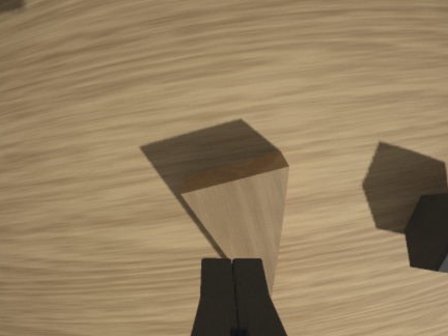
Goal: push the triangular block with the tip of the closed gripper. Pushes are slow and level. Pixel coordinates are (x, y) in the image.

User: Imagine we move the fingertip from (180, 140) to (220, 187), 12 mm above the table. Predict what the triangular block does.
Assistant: It slides along with almost no turn.
